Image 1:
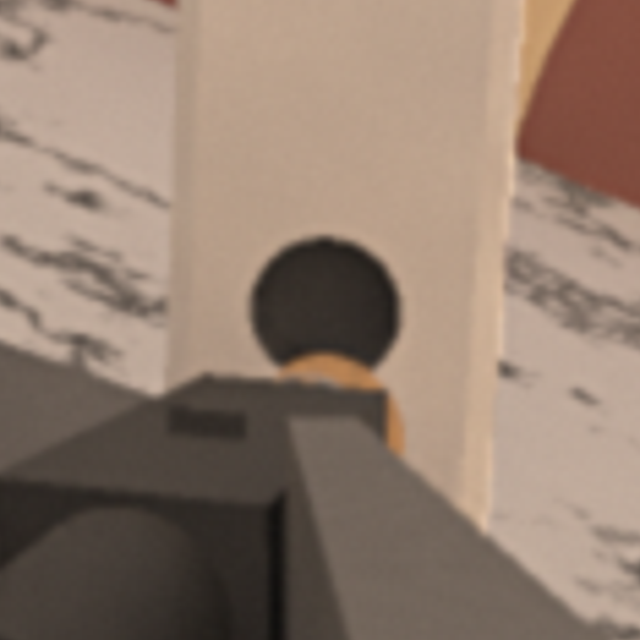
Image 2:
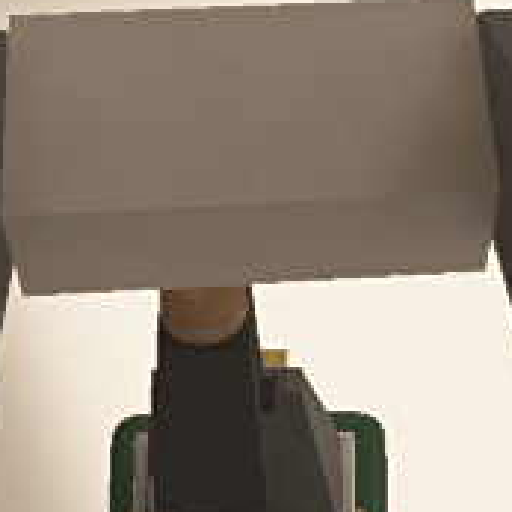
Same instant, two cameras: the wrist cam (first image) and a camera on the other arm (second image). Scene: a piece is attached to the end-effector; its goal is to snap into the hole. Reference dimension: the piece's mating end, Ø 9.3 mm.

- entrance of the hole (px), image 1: (325, 311)
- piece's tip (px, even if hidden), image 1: (332, 429)
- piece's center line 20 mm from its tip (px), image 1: (217, 533)
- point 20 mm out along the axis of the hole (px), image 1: (297, 402)
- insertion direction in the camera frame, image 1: [0.06, -0.34, 0.94]
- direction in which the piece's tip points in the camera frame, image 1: [0.29, -0.32, 0.90]
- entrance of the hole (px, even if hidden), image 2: (218, 199)
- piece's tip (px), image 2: (200, 268)
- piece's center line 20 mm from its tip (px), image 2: (209, 389)
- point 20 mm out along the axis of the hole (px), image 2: (226, 298)
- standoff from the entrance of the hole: 16.7 mm
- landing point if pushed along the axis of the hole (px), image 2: (191, 184)
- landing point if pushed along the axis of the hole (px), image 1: (353, 351)
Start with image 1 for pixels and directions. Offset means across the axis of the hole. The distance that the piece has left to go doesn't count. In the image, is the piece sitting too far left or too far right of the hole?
Right
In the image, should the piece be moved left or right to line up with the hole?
Left
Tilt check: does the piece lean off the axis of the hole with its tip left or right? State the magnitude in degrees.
13° right
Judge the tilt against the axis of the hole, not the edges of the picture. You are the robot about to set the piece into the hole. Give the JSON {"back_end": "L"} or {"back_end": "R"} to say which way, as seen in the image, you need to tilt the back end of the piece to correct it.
{"back_end": "R"}
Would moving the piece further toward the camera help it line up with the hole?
Yes
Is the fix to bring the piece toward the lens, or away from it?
Toward the lens, 2.0 mm.
